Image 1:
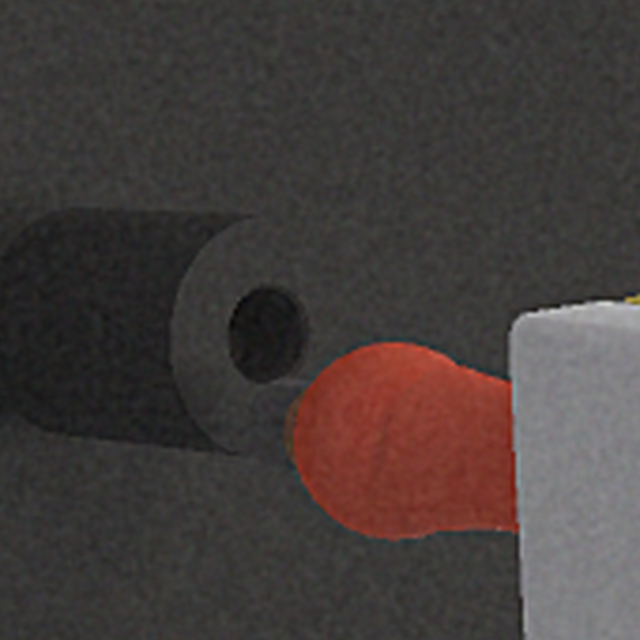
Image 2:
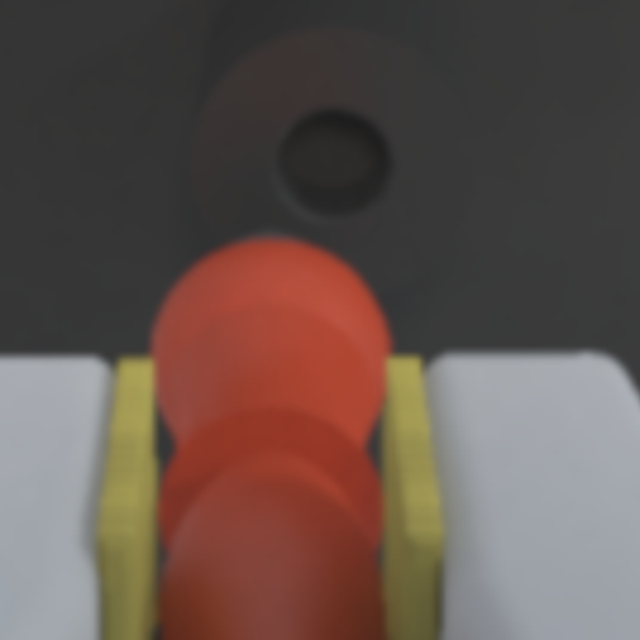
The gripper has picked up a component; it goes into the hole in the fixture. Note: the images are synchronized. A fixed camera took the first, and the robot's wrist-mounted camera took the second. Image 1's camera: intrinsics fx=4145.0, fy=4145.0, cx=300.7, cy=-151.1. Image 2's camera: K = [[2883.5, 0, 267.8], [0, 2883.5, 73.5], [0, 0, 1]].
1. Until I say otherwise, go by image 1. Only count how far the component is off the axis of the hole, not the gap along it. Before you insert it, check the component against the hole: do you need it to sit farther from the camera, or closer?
Farther
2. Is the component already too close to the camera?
Yes
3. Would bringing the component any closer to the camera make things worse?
Yes
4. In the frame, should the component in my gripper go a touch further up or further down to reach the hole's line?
up
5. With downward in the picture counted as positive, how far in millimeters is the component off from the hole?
+5.4 mm
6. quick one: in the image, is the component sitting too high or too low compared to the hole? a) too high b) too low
b
